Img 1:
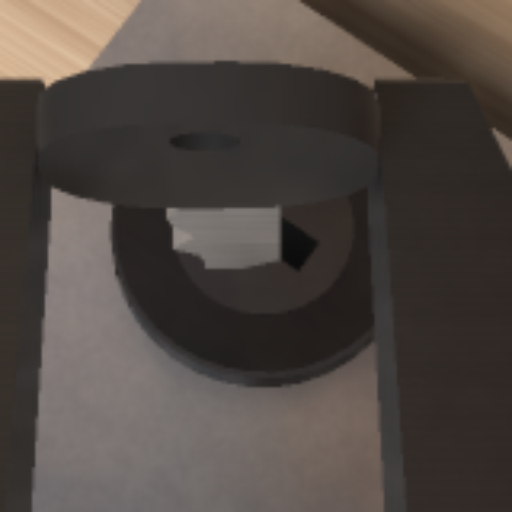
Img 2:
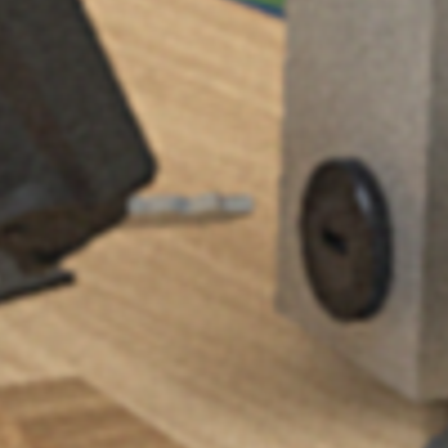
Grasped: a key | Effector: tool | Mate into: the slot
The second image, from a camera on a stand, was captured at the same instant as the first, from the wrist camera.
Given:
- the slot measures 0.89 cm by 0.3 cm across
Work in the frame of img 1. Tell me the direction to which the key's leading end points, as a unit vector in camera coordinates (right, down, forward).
[0.03, 0.30, 0.95]

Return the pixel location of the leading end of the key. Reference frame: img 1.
(222, 252)

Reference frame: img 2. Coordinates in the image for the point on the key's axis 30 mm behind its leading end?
(60, 215)

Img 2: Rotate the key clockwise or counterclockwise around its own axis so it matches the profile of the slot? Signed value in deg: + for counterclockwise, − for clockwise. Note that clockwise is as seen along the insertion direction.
-35

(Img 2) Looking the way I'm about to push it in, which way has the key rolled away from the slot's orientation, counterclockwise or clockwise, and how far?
Counterclockwise, 35°.

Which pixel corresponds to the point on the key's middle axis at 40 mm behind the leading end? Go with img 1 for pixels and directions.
(202, 96)

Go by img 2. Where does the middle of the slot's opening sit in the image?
(334, 241)

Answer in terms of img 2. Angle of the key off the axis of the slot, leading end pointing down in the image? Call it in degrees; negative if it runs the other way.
+3

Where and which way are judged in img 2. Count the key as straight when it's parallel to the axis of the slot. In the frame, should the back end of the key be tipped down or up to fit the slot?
down

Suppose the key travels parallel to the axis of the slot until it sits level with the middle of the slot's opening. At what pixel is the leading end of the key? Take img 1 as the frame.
(223, 296)

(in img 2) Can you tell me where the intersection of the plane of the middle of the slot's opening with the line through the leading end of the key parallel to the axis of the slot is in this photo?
(333, 196)

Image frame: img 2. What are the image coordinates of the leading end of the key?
(249, 205)

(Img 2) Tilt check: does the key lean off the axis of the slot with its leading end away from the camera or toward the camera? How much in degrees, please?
Away, 1°

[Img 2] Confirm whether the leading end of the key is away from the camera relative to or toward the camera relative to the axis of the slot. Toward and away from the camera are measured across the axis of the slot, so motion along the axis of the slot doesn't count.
Toward

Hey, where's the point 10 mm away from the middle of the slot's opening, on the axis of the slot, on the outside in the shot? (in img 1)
(265, 190)

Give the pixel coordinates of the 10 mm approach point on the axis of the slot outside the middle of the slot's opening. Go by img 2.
(273, 247)

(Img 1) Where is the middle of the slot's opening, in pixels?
(263, 226)

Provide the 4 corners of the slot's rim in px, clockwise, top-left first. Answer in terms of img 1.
(228, 180), (319, 242), (298, 272), (207, 209)
